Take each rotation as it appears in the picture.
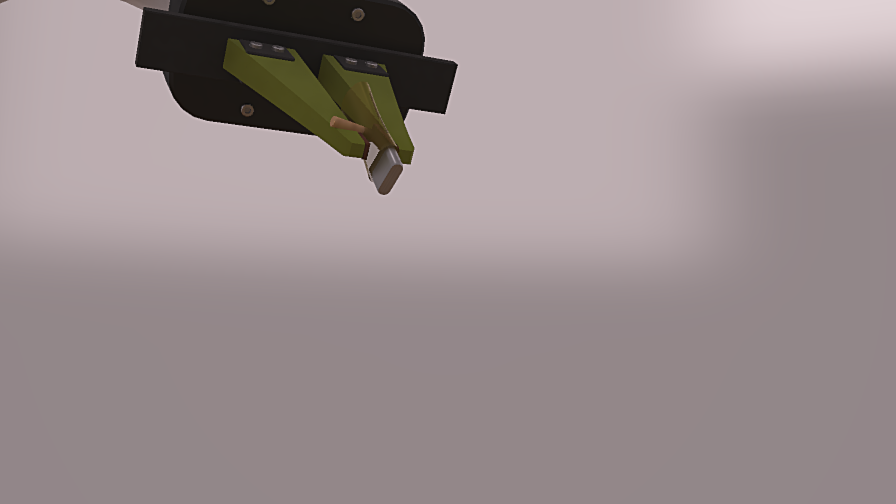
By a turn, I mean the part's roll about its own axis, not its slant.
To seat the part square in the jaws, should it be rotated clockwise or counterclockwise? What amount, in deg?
12 degrees counterclockwise
